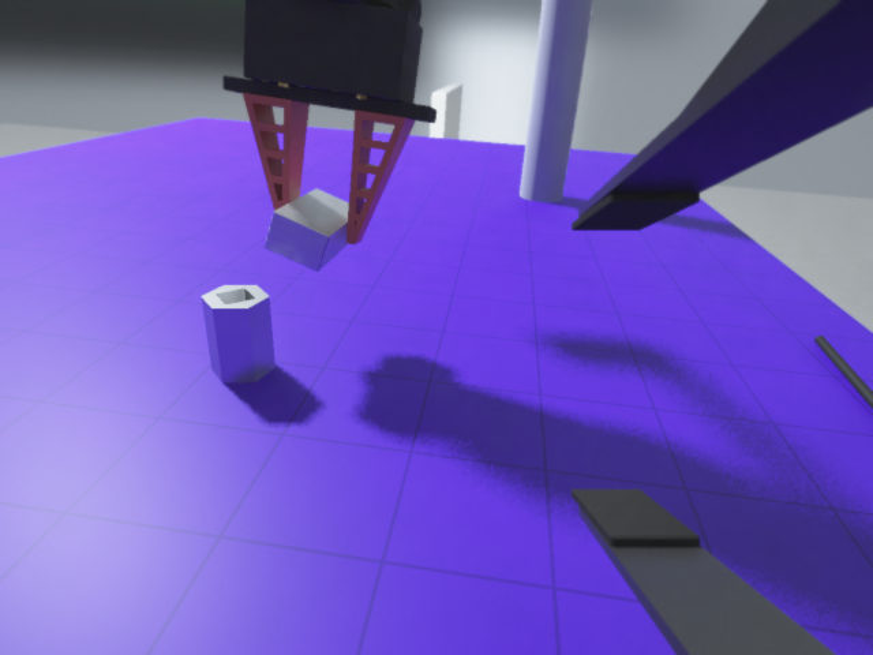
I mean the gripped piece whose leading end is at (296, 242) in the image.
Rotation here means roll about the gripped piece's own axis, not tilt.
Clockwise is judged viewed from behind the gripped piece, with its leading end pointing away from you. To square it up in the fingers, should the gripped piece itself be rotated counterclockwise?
no
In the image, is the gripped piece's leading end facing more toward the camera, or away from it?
toward
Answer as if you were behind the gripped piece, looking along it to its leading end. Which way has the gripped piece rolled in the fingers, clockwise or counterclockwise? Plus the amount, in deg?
counterclockwise, 15°
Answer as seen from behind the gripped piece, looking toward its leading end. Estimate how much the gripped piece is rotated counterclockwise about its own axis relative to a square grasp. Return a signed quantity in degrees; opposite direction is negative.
15
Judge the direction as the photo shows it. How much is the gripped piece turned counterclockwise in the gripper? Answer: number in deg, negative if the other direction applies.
-15
